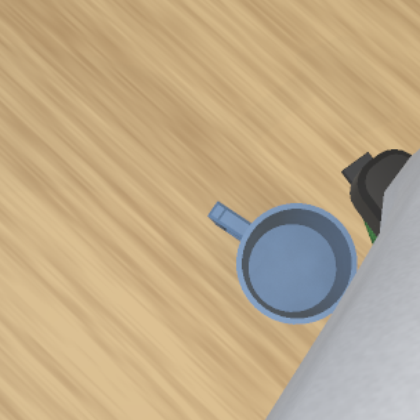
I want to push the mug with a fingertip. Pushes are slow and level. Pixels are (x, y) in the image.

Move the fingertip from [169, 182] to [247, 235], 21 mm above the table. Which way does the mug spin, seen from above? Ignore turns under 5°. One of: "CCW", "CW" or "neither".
neither
